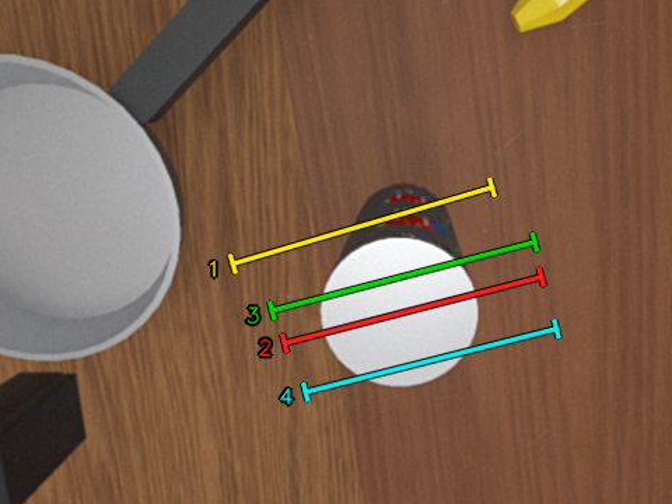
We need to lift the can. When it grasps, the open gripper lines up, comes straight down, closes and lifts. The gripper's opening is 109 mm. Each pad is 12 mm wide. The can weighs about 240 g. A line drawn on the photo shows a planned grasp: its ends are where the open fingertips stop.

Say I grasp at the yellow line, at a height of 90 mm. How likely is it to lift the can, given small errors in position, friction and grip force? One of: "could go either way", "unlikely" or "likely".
unlikely
